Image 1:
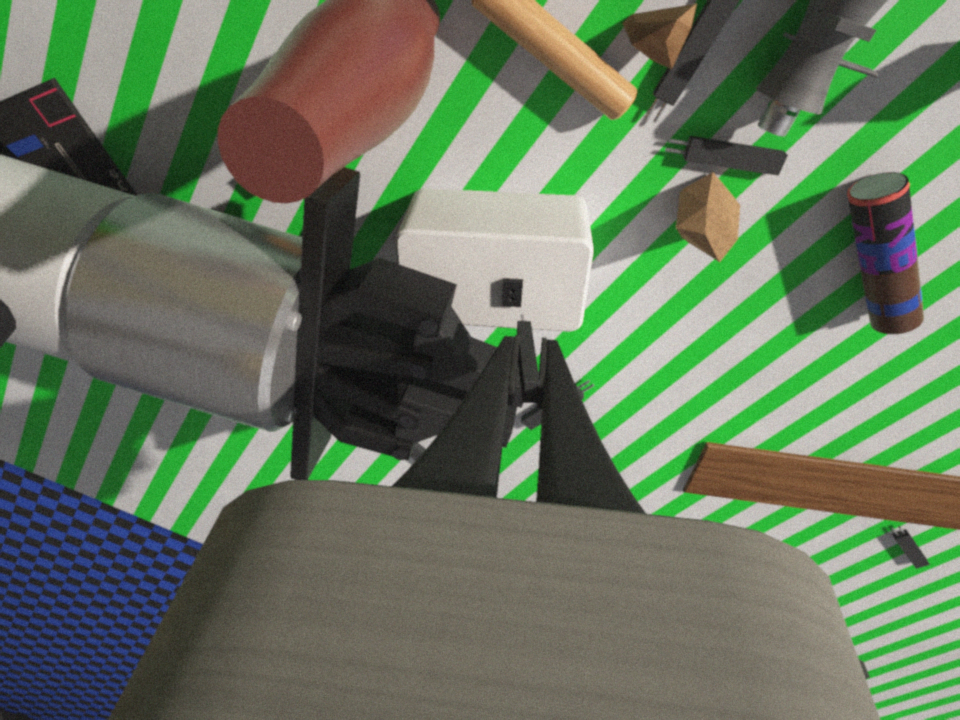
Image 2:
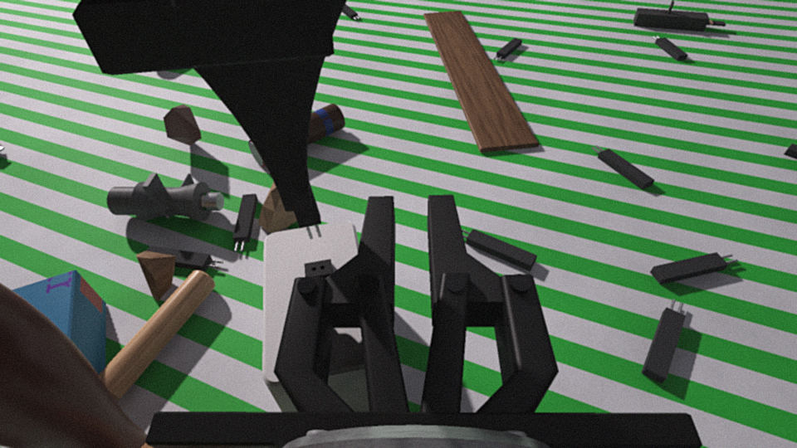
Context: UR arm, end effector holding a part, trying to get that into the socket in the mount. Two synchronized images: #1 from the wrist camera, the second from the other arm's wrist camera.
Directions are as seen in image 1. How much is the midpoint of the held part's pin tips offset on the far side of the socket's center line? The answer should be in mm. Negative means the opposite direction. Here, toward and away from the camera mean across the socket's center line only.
+1.2

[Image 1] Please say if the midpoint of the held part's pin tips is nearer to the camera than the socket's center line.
no

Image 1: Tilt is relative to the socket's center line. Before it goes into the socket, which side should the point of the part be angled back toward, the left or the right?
It should be angled back toward the right.

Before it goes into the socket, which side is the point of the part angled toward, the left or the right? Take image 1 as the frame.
It's angled toward the left.

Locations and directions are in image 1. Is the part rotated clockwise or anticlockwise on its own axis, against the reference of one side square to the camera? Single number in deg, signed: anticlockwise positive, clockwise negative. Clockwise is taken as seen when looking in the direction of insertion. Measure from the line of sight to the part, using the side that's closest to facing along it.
-10

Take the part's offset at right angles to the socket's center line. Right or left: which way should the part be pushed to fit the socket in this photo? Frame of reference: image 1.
It should be pushed to the left.

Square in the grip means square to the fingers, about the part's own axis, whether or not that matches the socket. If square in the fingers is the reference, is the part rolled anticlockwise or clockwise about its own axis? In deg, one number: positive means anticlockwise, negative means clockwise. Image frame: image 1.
0

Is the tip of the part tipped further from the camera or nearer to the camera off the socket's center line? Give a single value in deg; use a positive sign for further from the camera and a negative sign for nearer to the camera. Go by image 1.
+5

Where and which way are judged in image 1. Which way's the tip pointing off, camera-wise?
Away from the camera.
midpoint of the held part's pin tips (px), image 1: (521, 319)
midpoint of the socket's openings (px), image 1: (512, 294)
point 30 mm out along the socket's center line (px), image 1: (507, 360)
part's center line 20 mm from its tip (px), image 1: (527, 360)
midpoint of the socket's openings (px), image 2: (318, 268)
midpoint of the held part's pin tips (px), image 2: (315, 237)
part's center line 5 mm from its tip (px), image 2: (311, 224)
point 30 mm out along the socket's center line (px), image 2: (299, 194)
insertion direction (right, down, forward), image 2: [0.04, 0.69, 0.72]
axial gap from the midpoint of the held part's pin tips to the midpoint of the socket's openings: 10.3 mm
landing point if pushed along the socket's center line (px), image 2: (321, 259)
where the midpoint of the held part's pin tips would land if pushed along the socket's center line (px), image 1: (522, 299)
